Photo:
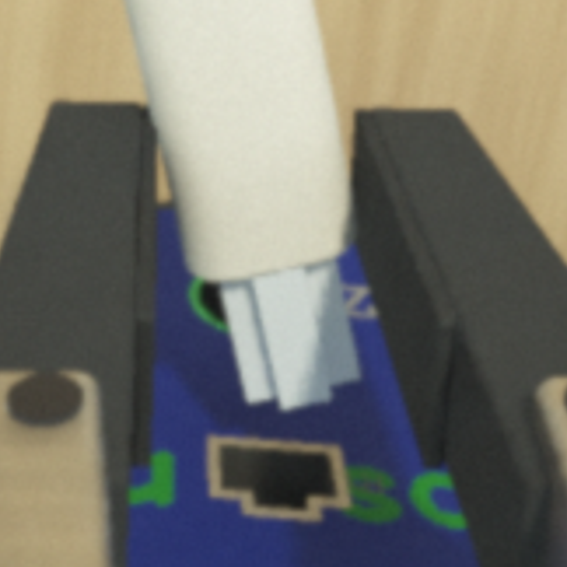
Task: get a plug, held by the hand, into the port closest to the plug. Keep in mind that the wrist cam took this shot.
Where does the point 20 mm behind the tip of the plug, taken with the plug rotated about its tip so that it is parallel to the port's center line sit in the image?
(327, 197)

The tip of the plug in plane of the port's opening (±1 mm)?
no

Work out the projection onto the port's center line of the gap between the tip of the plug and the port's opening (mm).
11.9

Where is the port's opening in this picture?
(277, 471)

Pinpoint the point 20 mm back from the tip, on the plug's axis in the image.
(263, 200)

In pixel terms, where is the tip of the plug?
(301, 373)

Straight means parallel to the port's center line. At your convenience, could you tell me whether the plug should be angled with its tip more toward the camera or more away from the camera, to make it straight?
Toward

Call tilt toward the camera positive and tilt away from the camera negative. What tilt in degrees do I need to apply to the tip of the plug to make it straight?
+2.9°

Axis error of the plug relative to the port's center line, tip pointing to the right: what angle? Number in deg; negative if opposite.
18.3

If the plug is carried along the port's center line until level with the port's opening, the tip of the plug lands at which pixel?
(286, 472)
